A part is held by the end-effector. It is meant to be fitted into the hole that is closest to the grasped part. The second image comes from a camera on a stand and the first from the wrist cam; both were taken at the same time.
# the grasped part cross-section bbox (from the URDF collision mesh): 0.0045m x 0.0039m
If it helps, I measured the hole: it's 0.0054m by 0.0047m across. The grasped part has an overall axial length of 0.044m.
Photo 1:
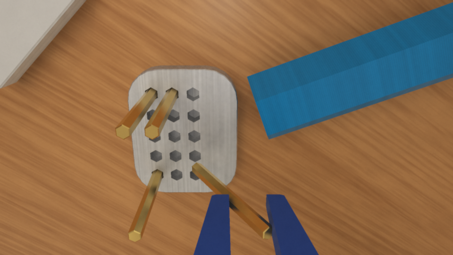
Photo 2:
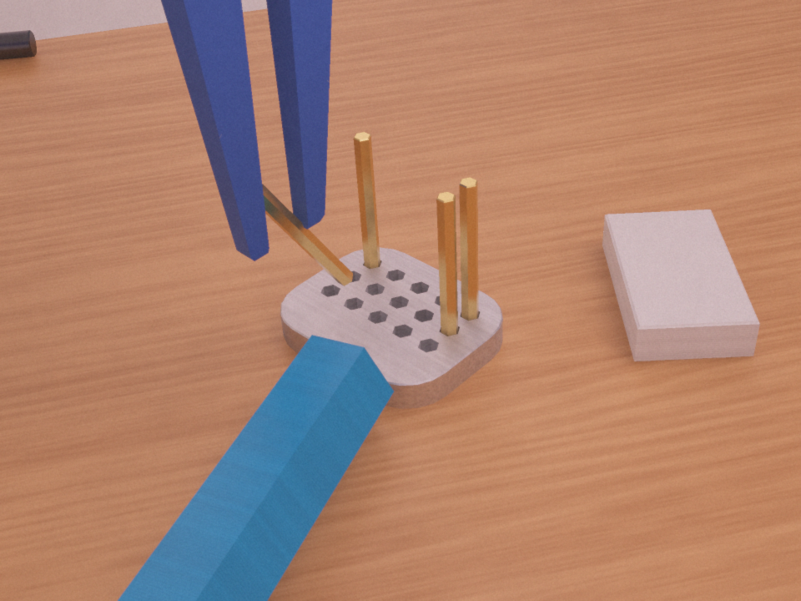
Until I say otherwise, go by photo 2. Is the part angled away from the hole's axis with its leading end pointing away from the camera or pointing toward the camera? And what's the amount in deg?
Away, 21.0°

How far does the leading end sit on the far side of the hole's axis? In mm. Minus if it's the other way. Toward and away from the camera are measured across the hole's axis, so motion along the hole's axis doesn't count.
-0.2

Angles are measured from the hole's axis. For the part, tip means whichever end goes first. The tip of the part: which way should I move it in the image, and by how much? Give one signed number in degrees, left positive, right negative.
24.2°

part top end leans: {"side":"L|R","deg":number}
{"side":"L","deg":24.2}
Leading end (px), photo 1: (196, 167)
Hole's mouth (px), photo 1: (195, 156)
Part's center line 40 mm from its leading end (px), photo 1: (259, 224)
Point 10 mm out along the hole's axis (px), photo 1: (192, 167)
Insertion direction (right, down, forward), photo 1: [-0.01, -0.35, 0.93]
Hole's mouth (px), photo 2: (353, 303)
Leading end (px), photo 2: (346, 278)
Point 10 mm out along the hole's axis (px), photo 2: (350, 272)
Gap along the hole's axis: 8.4 mm
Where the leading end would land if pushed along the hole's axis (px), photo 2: (348, 304)
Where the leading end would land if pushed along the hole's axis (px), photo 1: (197, 157)

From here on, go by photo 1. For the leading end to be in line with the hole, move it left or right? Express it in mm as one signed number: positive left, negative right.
1.2

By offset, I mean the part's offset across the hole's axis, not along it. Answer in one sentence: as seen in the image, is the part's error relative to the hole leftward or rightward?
Its error is rightward.
